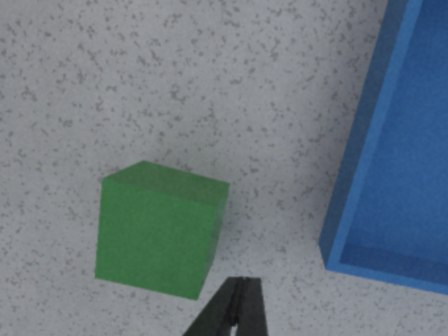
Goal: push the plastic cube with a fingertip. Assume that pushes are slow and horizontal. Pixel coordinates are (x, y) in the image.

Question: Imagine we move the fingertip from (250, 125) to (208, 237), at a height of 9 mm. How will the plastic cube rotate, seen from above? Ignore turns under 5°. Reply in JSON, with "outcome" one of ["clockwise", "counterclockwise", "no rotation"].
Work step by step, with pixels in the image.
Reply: In the image, it goes mostly down.
The center of mass is at (168, 226). Projected to the push's height, it's at (175, 219).
The push's line passes right of the center of mass.
Pushing down, right of the center of mass, turns it clockwise.
Answer: {"outcome": "clockwise"}
